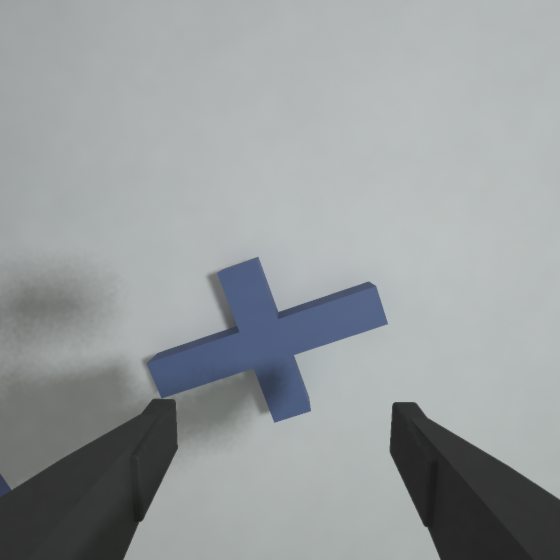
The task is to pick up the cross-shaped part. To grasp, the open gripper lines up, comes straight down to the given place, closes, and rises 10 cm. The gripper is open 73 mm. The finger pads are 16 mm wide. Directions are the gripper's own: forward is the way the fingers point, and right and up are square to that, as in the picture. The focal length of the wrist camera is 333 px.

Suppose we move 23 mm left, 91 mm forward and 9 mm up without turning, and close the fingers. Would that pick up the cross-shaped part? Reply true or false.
false
